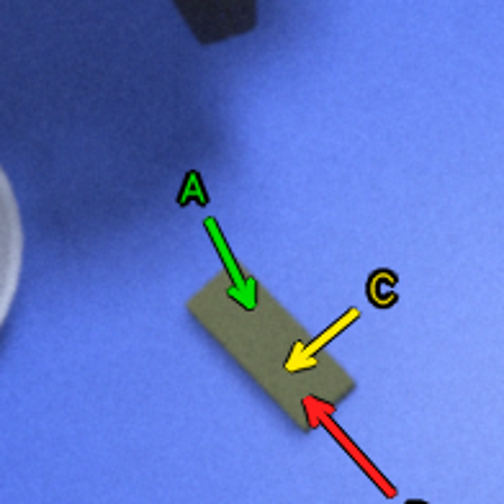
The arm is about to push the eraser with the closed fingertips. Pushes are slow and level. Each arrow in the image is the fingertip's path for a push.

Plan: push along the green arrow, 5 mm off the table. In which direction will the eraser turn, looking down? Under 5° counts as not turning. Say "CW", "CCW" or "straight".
straight
